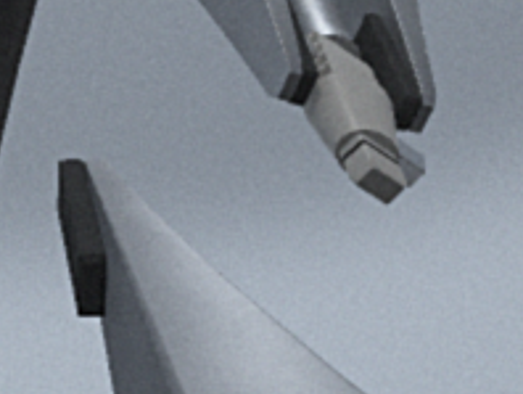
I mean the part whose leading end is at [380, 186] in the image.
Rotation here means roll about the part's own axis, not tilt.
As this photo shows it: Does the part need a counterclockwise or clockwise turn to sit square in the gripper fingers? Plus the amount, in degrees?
20.2 degrees counterclockwise
